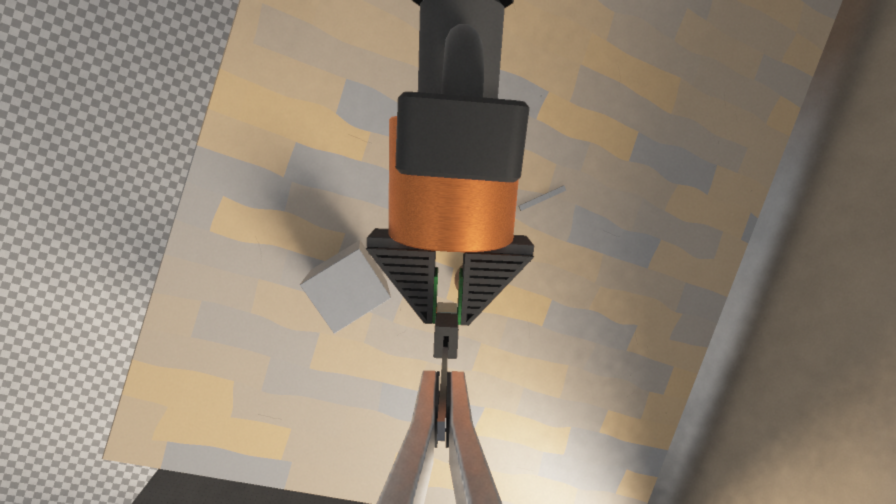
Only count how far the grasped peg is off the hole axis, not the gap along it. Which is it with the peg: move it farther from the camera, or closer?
Move it closer to the camera, 3.3 mm.
